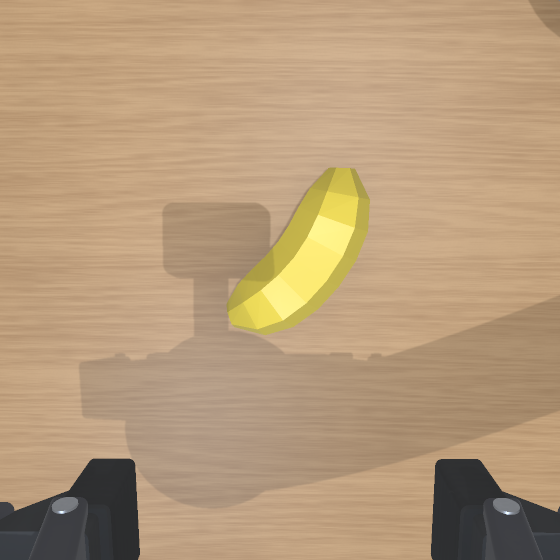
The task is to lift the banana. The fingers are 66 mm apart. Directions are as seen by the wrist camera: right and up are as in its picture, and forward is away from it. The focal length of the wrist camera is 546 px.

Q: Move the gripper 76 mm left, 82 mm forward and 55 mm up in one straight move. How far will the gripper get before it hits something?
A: All the way
